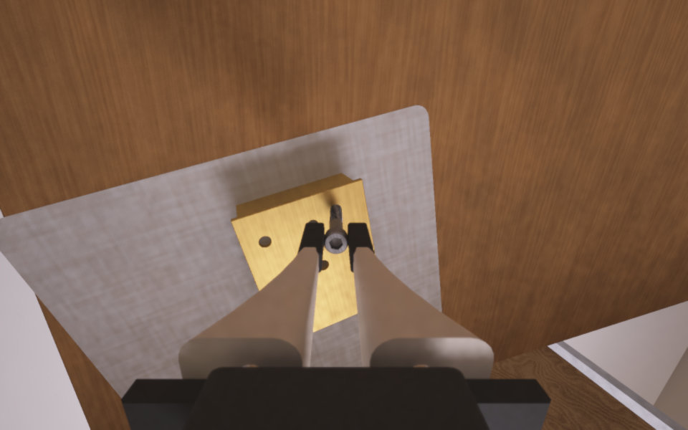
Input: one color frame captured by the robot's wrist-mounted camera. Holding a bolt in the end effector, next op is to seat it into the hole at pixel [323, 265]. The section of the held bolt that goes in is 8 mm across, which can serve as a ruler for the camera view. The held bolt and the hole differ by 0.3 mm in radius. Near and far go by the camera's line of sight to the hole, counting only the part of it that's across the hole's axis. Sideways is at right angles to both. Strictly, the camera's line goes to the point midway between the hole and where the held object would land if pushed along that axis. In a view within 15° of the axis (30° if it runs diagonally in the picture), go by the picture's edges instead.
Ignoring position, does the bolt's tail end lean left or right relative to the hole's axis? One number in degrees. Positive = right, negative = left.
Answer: -15

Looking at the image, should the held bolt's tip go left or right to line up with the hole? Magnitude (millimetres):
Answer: 30.2 mm left

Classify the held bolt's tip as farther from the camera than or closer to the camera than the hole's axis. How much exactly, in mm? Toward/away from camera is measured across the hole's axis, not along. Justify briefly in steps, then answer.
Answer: Tip at [336, 209], hole at [323, 265]
Gap along the axis ≈ 3.6 mm
Pushed straight in, it lands at [334, 207]
Its miss has a component of 39.5 px closer to the camera
Scale that way ≈ 1.22 px/mm
Offset = 39.5 / 1.22 = 32.4 mm
=> 32.4 mm closer

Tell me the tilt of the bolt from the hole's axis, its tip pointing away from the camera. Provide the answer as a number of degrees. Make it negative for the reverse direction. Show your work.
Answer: Tip at [336, 209]
50 mm back along its center line: [336, 239]
If it were straight, that would be at [367, 240]
The difference has a component of 16.5 px closer to the camera
At about 1.61 px/mm, that's 16.5 / 1.61 = 10.2 mm
Its tail end leans asin(10.2 / 50) = 12° that way, so its tip points farther from the camera
=> +12

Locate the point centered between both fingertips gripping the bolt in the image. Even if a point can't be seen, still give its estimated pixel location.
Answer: [336, 231]

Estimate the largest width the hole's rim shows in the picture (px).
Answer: 12

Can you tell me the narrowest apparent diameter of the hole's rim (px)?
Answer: 10

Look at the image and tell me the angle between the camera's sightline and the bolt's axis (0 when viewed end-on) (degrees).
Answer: 18

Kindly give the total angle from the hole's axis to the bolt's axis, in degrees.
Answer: 19
